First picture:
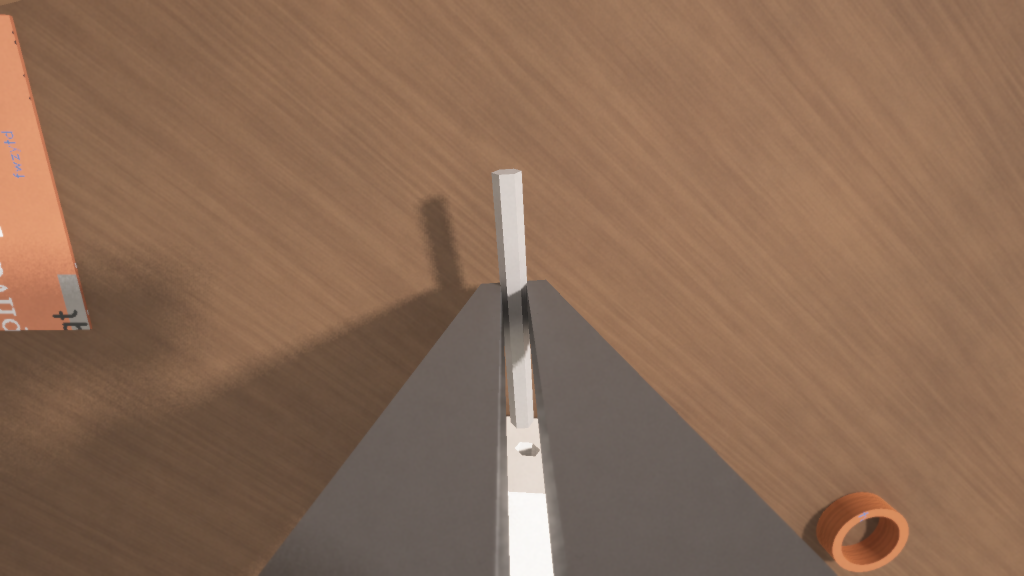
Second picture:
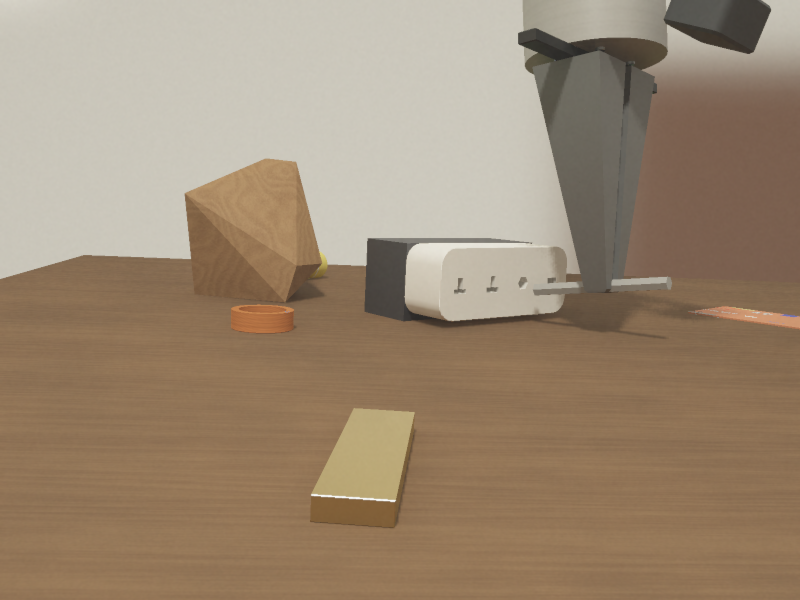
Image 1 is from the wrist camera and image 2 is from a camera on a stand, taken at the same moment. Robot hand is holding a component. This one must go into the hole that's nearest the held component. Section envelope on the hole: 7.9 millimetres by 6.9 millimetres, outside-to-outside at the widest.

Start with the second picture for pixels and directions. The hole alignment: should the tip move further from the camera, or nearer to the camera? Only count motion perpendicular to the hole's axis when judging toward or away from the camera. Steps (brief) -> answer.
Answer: The second picture: tip at (536, 289), hole at (523, 283)
The first picture: tip at (522, 421), hole at (527, 449)
Let g be the gap along the axis, d the offset away from the second picture's camera, and s the offset downward in the second picture
s ≈ 2.5 mm
In the second picture it looks 7.5 mm out along the axis: 0.74 g + 0.68 d = 7.5
In the first picture it looks -3.0 mm across the axis (right is positive): -1.0 d - 0.06 s = -3.0
Solving: g = 7.5 mm, d = 2.8 mm
=> Nearer
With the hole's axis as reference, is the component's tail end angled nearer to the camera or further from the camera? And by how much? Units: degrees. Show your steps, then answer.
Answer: If it were straight, the component would be seen about 48° from end-on
It's seen about 59° from end-on
Its tail end leans 59 - 48 = 11° further from the camera, so its tip points nearer to the camera
=> 11 degrees further
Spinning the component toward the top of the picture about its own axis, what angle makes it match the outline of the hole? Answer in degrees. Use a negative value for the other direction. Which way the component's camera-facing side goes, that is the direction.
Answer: -3
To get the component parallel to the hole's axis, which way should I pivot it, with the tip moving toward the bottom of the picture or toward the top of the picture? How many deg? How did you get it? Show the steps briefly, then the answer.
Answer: Tip at (536, 289)
50 mm back along its center line: (620, 285)
If it were straight, that would be at (609, 301)
The difference has a component of 18.0 px toward the top of the picture
At about 1.97 px/mm, that's 18.0 / 1.97 = 9.1 mm
Its tail end leans asin(9.1 / 50) = 10° that way, so its tip points toward the bottom of the picture
=> 10 degrees up
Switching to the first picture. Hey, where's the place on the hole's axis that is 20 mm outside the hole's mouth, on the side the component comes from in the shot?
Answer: (536, 390)
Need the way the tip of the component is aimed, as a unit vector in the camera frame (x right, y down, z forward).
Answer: [0.06, 0.90, 0.44]
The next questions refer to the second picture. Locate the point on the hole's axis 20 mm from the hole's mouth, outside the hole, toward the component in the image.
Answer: (550, 287)
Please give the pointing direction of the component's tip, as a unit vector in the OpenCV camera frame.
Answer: [-0.76, 0.04, 0.65]
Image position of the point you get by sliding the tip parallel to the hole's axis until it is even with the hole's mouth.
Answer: (525, 288)
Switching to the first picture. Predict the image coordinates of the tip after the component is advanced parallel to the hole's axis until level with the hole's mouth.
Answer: (518, 443)
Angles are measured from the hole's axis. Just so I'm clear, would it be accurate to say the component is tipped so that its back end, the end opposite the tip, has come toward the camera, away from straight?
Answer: Yes
